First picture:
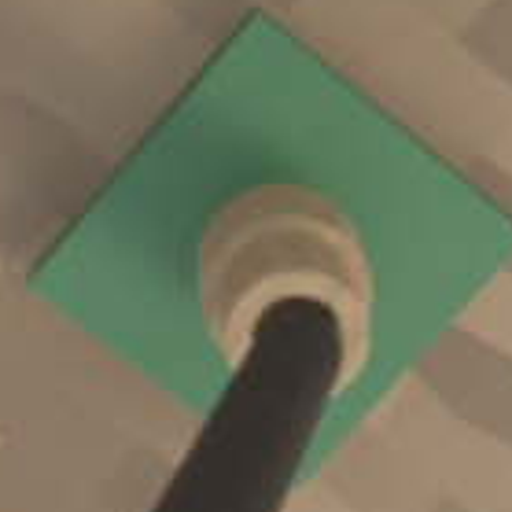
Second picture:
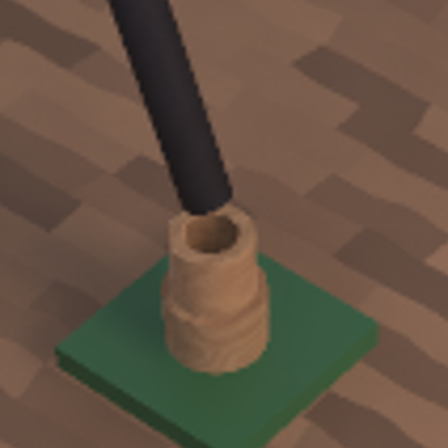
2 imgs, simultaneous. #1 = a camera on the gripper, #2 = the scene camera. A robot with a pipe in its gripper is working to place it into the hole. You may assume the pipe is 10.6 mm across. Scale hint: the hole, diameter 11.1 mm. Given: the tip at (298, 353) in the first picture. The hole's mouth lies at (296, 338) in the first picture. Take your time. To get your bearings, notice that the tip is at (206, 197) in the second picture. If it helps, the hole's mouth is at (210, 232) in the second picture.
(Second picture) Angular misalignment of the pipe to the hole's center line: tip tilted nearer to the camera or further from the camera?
nearer
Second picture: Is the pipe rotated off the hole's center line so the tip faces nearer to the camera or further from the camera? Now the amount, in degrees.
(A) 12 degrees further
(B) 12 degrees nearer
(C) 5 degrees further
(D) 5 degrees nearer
D
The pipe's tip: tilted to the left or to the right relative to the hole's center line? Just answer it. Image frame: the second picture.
right
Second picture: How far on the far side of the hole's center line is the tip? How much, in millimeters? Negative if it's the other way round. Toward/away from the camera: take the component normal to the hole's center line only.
+1.3
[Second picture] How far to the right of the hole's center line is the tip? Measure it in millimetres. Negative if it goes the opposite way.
-0.4
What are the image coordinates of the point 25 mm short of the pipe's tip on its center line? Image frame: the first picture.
(264, 421)
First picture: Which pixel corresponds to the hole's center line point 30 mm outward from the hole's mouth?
(319, 438)
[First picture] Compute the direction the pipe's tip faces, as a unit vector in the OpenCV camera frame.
[0.17, -0.24, 0.95]
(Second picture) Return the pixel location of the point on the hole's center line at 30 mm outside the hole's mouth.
(203, 115)
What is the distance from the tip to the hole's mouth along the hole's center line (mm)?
8.1
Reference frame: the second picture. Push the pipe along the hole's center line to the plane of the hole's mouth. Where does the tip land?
(208, 228)
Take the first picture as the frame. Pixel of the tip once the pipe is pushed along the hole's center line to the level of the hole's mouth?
(292, 329)
